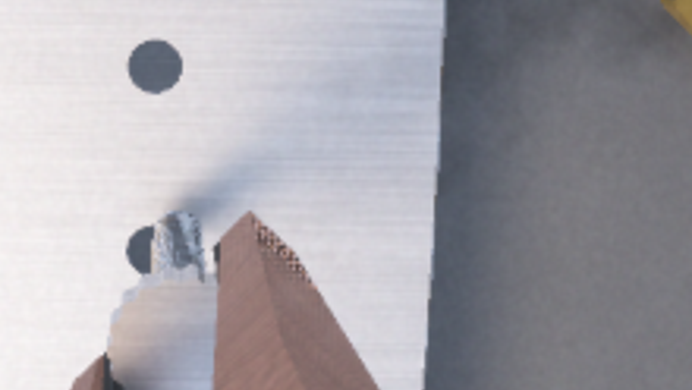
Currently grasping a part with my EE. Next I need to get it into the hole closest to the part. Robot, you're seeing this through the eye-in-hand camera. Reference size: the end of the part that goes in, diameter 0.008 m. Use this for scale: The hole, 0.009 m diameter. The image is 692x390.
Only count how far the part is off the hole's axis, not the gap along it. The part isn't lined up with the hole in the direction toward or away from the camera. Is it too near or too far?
Too near
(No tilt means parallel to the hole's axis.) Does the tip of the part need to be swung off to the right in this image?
Yes.
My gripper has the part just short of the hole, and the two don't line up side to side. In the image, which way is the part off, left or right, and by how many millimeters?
Right, 3.7 mm
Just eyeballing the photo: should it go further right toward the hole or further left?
It should go further left.
